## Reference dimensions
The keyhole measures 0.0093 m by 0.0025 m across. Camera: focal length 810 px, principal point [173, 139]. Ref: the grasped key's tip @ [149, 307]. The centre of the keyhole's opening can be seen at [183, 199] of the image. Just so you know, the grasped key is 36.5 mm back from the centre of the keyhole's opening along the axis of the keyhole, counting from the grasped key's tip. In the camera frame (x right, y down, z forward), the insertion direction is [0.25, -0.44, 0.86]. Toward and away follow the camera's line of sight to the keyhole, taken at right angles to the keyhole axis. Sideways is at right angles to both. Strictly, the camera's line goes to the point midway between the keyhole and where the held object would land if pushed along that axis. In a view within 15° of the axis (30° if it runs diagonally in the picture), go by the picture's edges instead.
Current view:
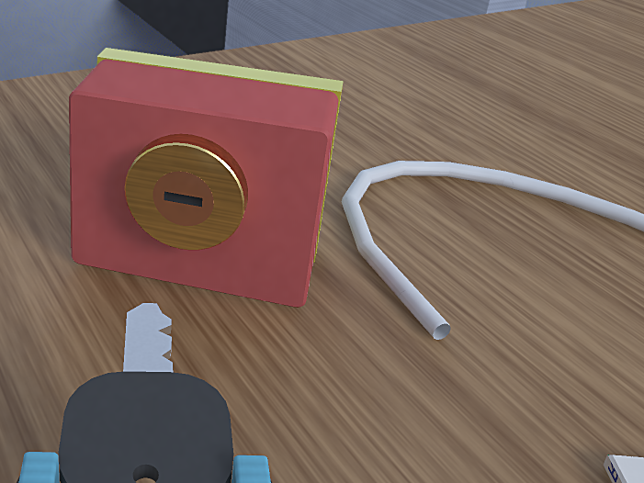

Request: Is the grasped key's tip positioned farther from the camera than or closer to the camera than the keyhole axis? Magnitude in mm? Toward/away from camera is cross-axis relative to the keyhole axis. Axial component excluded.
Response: Farther, 2.5 mm

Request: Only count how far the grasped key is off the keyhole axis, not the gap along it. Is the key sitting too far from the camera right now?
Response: Yes

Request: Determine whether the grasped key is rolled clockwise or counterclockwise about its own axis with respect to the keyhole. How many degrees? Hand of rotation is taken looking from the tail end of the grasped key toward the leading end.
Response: Counterclockwise, 0.8 degrees

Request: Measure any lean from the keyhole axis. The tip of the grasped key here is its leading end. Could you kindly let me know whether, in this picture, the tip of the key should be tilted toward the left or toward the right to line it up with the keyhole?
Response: The tip should be tilted toward the right.

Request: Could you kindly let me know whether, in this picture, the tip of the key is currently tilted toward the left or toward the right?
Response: The tip is tilted toward the left.

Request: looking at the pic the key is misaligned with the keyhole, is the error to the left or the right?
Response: to the right

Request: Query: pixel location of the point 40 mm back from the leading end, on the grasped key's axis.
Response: [145, 472]

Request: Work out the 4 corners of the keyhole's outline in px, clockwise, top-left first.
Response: [164, 191], [202, 198], [201, 206], [163, 200]

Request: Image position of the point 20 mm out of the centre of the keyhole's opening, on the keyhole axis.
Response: [160, 245]

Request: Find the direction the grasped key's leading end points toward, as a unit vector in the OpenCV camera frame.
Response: [-0.01, -0.46, 0.89]

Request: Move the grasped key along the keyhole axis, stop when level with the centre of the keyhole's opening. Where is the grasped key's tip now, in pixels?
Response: [192, 213]

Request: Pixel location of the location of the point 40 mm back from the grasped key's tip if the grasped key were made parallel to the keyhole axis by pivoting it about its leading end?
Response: [79, 463]
